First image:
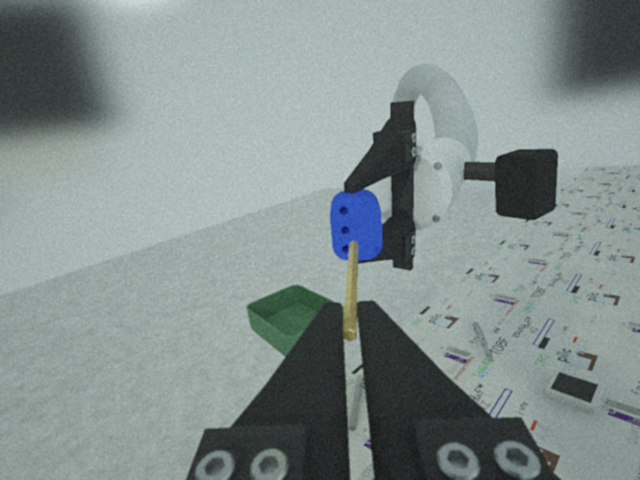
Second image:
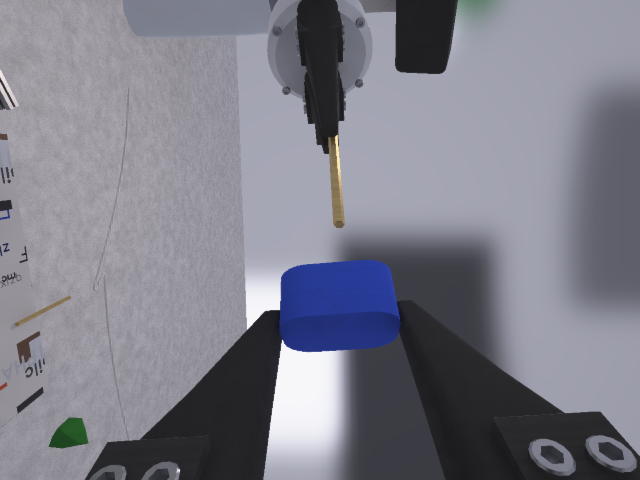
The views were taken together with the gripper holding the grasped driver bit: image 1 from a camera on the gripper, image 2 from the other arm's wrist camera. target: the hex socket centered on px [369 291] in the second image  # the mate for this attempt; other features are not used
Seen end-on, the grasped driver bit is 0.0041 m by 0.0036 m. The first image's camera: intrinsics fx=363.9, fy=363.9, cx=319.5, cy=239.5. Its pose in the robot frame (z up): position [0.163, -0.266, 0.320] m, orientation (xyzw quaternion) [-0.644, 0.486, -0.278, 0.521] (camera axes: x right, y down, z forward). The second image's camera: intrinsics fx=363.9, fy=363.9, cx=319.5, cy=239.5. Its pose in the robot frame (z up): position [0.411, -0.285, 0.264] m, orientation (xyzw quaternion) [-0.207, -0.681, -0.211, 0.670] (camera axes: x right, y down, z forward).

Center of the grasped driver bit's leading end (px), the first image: [354, 244]
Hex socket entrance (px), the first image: [343, 210]
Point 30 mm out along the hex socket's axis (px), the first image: [343, 232]
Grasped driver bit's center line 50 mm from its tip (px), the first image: [350, 305]
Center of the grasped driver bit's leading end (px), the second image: [339, 225]
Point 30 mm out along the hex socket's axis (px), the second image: [358, 220]
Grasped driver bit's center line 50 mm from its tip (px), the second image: [333, 141]
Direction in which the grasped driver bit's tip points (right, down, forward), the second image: [0.02, 0.77, -0.64]
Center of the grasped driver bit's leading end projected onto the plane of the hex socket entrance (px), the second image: [345, 286]
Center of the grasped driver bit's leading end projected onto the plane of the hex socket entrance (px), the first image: [352, 225]
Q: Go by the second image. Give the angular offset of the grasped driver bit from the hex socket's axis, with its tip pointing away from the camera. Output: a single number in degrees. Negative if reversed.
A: -2
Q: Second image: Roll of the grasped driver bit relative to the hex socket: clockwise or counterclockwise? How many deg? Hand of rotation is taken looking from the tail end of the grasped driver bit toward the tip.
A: Unclear from this view: probably between 5 degrees clockwise and 22 degrees counterclockwise. A closer look or another angle would help.
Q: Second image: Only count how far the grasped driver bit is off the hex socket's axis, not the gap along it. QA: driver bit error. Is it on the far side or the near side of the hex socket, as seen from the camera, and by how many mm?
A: Near side, 4.4 mm
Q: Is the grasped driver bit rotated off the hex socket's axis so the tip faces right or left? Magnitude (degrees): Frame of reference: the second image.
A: Left, 1 degree
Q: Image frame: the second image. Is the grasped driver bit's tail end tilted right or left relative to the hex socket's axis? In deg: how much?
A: Right, 1 degree
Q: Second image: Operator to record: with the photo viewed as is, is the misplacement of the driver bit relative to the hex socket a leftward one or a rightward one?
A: Leftward
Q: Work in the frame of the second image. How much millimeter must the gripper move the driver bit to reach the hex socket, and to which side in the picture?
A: 7.2 mm to the right
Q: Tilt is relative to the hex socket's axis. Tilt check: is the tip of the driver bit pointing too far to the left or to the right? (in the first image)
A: right
